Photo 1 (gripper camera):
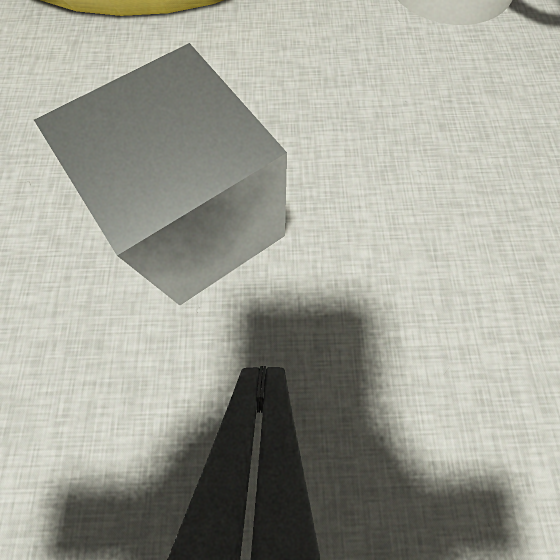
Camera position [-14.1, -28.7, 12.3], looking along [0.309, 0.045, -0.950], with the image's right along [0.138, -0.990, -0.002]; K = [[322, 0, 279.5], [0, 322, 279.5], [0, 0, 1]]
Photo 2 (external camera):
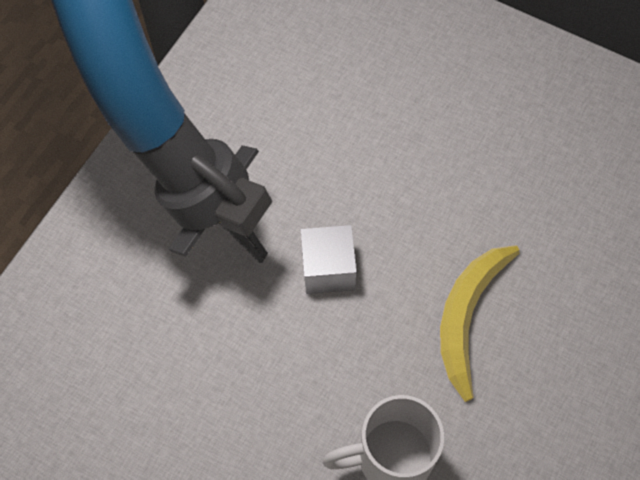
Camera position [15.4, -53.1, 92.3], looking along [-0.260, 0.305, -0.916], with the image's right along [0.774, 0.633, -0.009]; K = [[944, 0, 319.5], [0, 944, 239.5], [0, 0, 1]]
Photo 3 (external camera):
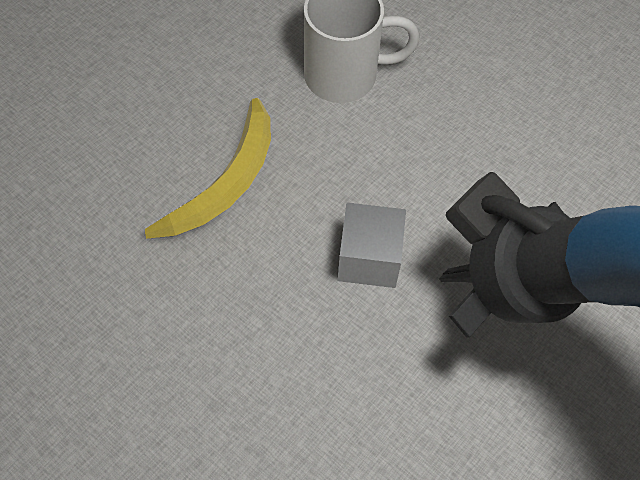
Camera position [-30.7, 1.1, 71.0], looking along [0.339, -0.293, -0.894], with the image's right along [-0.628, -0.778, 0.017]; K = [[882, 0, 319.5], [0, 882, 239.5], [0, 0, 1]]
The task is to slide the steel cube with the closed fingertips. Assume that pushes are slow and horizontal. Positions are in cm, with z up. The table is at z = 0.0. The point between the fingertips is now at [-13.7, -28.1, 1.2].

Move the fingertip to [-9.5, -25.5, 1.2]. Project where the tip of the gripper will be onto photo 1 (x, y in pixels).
[212, 247]

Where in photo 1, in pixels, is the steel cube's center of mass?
[184, 189]

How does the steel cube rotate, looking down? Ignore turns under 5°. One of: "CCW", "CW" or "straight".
straight
